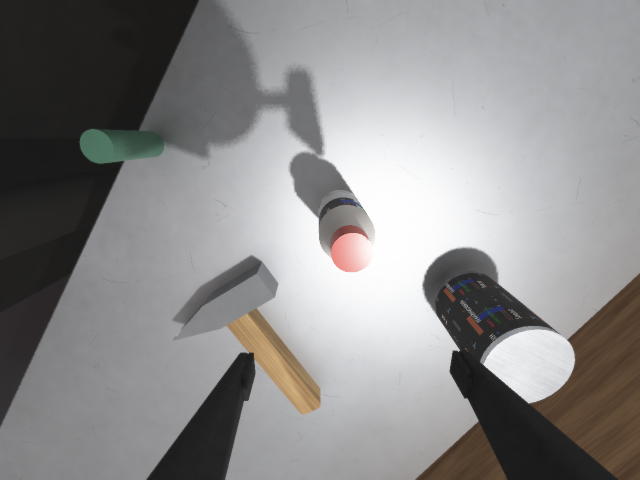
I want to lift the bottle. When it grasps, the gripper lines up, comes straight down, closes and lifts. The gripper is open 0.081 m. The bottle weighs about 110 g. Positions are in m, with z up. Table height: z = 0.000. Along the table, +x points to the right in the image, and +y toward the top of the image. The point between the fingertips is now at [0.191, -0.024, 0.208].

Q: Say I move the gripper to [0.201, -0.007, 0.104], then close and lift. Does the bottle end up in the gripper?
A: Yes

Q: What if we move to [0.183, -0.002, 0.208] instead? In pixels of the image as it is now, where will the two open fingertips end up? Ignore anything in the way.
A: [228, 318] and [435, 316]

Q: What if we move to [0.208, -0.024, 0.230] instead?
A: [291, 406] and [525, 404]

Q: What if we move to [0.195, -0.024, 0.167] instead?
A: [275, 310] and [425, 308]

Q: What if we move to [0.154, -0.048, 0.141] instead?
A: [219, 321] and [344, 319]
